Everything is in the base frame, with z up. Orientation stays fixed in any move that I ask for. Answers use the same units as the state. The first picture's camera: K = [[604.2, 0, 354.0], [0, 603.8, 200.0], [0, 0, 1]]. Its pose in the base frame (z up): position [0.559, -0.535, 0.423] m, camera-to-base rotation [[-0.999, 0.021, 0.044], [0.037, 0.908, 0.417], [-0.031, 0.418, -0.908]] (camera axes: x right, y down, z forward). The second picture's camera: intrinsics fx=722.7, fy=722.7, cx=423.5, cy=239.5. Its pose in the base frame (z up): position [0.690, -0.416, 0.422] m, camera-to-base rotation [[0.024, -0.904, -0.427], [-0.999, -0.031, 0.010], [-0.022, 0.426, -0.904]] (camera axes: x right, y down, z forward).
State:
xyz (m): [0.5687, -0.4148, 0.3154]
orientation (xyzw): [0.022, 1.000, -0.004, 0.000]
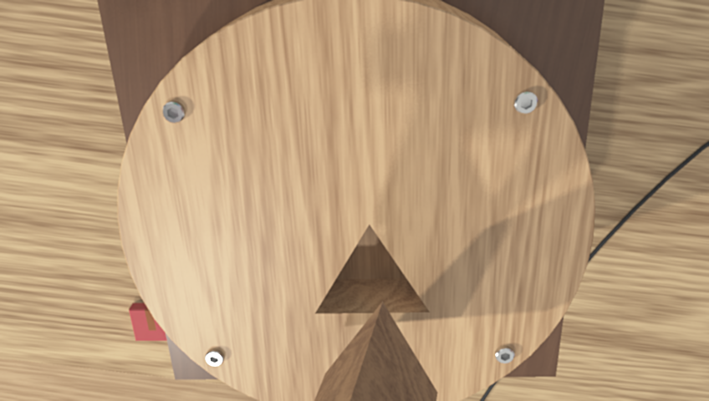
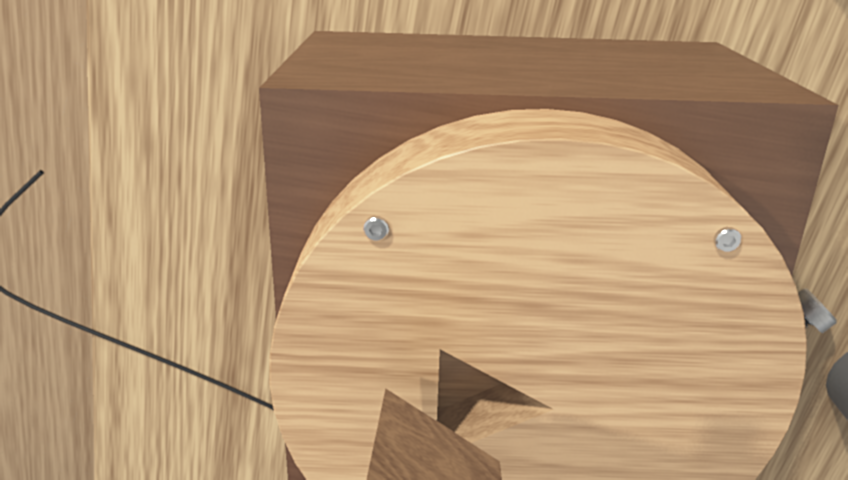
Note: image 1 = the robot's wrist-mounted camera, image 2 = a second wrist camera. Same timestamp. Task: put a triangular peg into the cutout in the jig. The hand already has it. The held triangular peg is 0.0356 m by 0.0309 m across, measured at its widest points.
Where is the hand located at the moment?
[0.5687, -0.4148, 0.3154]
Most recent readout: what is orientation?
[0.022, 1.000, -0.004, 0.000]
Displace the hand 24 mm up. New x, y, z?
[0.5687, -0.4148, 0.3394]
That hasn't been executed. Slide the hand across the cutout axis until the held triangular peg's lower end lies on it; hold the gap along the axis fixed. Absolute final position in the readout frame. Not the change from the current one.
[0.5717, -0.4298, 0.3154]
